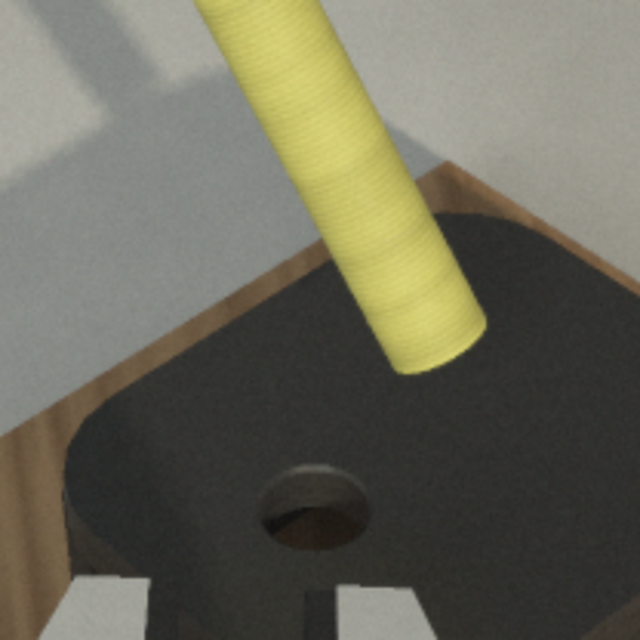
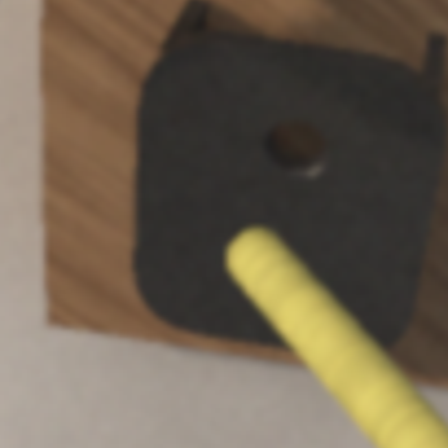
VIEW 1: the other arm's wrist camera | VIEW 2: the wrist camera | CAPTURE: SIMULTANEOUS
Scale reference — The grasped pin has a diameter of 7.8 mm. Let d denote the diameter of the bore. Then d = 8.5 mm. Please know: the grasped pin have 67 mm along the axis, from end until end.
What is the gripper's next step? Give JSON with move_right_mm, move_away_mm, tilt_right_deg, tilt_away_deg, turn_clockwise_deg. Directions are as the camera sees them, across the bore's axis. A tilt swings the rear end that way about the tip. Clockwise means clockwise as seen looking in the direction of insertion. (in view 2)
{"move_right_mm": 1.4, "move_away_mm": -10.4, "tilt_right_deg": -30, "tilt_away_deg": 14, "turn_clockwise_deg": 0}
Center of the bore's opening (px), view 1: (314, 507)
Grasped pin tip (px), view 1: (439, 342)
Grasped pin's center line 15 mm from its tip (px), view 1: (348, 173)
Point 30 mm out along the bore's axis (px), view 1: (314, 206)
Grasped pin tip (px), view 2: (254, 255)
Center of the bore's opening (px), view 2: (296, 148)
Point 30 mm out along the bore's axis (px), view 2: (260, 271)
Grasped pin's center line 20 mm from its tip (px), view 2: (317, 327)
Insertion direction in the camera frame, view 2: [0.05, -0.68, 0.74]
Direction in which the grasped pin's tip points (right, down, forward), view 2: [-0.50, -0.55, 0.66]
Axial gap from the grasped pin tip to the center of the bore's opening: 12.9 mm
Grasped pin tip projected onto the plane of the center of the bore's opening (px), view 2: (269, 204)
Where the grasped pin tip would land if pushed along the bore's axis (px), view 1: (433, 464)
